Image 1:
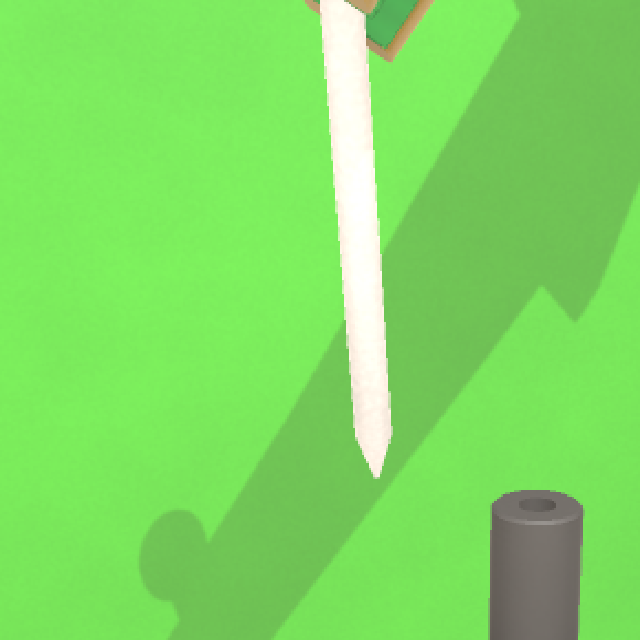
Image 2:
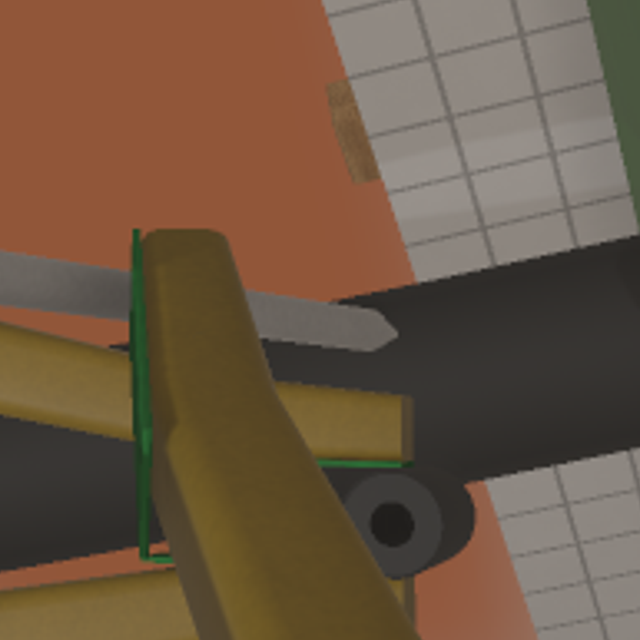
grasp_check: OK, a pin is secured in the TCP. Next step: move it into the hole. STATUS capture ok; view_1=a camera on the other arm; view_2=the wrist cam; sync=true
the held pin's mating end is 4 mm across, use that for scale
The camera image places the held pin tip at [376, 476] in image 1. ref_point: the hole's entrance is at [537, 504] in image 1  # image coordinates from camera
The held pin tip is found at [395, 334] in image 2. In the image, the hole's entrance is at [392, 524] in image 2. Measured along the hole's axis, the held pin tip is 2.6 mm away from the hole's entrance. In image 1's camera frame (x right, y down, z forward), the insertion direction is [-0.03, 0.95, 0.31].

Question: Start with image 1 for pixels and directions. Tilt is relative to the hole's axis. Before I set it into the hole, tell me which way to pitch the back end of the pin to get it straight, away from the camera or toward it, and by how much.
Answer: Away from the camera by 18°
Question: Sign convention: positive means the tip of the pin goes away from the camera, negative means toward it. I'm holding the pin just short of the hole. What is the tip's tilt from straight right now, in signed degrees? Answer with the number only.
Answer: 18
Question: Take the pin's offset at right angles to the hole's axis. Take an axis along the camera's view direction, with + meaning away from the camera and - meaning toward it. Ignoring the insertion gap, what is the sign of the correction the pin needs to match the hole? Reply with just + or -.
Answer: -
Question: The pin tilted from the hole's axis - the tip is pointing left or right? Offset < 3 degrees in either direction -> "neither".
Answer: neither
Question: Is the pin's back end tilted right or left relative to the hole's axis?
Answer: left
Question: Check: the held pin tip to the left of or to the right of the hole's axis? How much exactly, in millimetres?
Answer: 18.3 mm left
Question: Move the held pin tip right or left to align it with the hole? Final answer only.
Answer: right
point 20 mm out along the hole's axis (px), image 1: [541, 334]
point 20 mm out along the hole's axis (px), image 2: [362, 532]
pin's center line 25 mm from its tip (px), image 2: [275, 317]
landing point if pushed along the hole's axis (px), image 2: [398, 335]
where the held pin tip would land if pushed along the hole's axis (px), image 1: [376, 497]
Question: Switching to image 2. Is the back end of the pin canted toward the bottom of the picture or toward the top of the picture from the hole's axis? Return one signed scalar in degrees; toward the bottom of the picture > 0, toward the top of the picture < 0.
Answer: -1
